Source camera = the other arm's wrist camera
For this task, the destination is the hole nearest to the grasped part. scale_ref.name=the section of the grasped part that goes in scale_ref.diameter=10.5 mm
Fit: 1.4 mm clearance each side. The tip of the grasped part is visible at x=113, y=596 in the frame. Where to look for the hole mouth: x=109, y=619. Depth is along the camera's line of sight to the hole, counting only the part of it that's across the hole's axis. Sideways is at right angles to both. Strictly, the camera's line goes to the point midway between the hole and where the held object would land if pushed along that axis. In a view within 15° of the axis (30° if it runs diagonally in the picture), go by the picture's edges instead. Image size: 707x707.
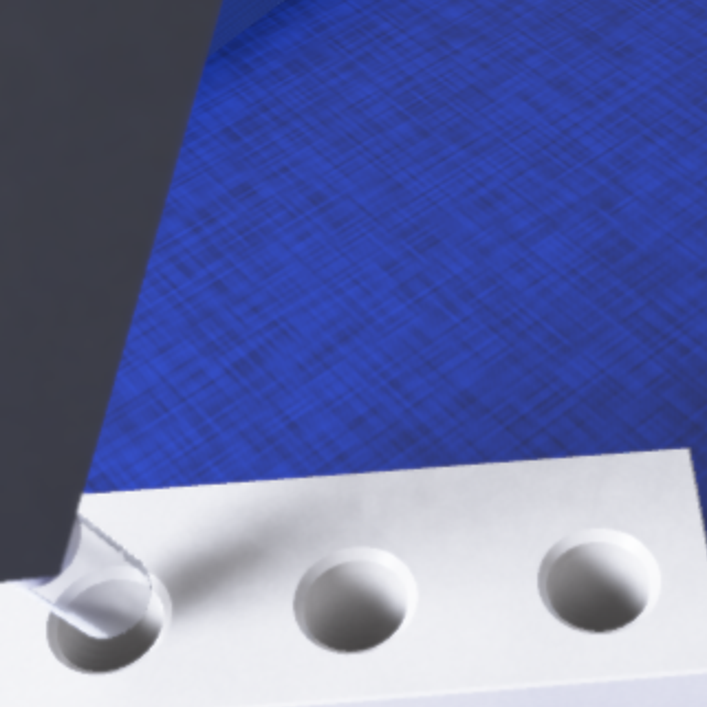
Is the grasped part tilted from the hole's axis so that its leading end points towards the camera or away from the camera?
Away
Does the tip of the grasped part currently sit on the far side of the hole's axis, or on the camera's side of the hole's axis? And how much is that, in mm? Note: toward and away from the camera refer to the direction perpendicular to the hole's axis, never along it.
Camera's side, 0.9 mm
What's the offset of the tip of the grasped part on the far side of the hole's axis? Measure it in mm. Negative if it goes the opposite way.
-0.9
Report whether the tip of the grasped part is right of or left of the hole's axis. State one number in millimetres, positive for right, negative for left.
+1.3
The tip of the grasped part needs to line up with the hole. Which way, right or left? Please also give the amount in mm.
Left, 1.3 mm
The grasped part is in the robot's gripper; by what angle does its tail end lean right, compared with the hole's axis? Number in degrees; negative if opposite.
-16
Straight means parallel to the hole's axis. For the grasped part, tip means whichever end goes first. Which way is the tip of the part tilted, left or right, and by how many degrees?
Right, 16 degrees
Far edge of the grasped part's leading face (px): x=101, y=563
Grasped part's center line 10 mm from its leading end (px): x=82, y=574
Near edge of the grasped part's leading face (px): x=126, y=630
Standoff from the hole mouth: 5.2 mm
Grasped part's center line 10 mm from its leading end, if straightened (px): x=99, y=547
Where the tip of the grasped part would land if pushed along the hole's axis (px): x=120, y=620
